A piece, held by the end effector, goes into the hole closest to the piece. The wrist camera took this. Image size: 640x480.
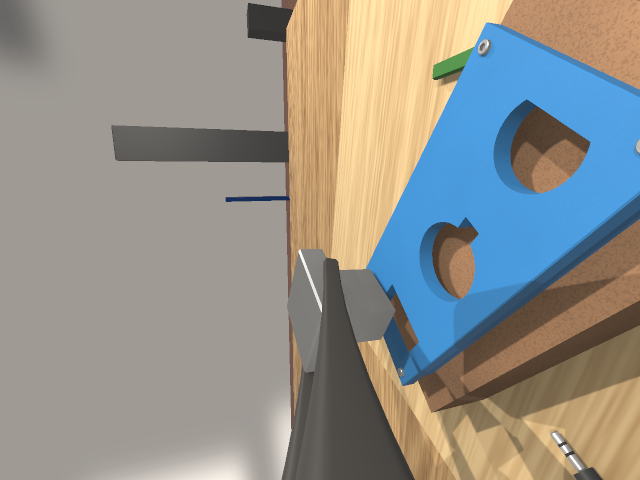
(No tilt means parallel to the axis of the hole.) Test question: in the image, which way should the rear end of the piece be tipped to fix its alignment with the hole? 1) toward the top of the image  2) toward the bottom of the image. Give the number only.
2
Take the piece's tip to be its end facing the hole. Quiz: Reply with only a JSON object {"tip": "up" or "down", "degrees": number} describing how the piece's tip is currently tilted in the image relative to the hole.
{"tip": "down", "degrees": 2.2}
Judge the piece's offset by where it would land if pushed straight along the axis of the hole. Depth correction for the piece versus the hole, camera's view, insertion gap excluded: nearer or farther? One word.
nearer
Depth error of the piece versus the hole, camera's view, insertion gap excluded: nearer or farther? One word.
farther
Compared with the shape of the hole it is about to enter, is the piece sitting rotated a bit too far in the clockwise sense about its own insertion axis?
No
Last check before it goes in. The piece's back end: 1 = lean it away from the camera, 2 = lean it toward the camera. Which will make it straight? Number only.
1
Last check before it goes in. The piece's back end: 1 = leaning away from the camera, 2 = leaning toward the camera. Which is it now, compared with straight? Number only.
2
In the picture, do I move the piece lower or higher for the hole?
Move it lower in the picture.
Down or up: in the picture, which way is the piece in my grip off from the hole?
up
